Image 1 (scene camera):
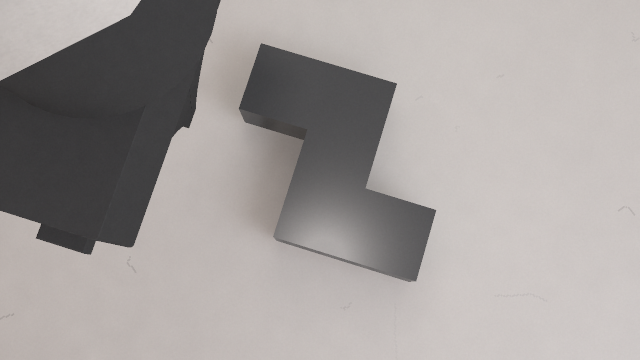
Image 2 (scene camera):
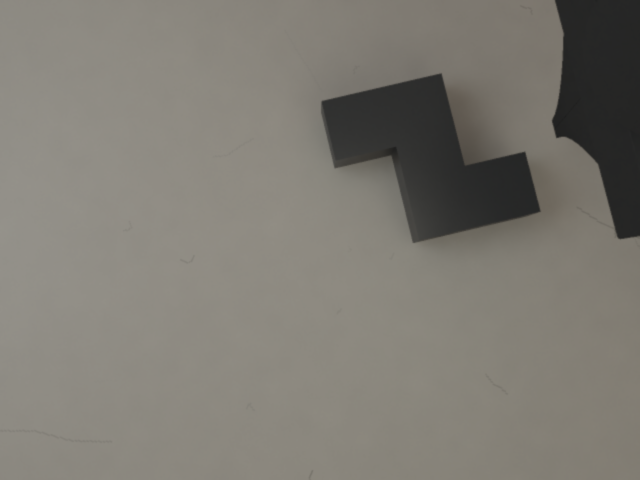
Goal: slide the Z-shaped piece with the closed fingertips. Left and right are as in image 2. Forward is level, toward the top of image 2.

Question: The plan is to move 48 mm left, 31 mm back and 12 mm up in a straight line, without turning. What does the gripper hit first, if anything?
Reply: The Z-shaped piece
